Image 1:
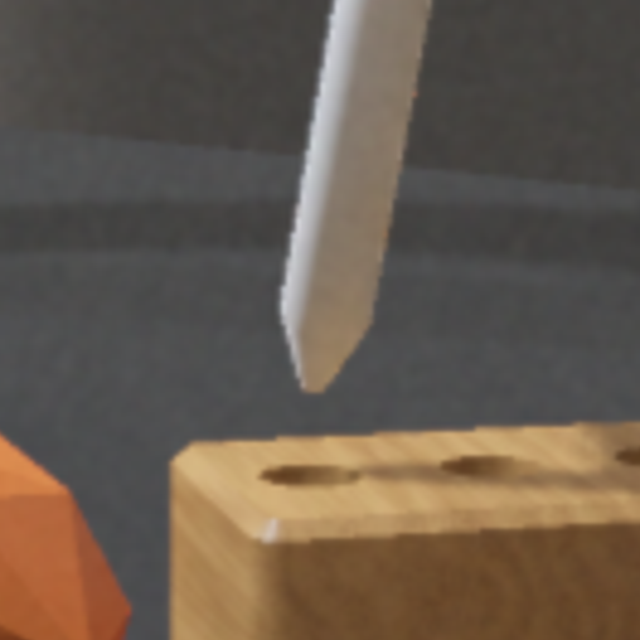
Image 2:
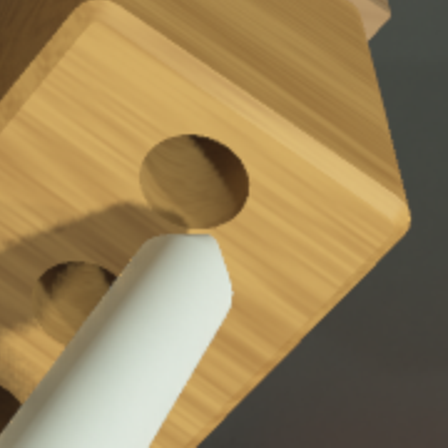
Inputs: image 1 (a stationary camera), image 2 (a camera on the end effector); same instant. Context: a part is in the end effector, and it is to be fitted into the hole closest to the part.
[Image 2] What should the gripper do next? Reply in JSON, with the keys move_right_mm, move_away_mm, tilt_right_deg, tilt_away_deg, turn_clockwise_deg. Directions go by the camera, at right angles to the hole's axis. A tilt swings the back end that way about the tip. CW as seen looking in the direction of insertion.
{"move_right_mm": -1.0, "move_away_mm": -1.4, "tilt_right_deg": 16, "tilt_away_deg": 7, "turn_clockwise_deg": 0}
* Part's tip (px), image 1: (312, 387)
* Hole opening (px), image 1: (310, 475)
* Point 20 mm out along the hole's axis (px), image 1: (312, 275)
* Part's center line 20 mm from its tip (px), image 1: (346, 204)
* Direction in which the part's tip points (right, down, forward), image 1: [-0.18, 0.91, 0.37]
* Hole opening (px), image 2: (193, 182)
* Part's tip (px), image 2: (206, 245)
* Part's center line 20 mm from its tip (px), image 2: (138, 346)
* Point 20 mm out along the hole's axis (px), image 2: (196, 304)
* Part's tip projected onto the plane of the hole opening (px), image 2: (204, 196)
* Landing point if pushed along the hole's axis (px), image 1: (311, 471)
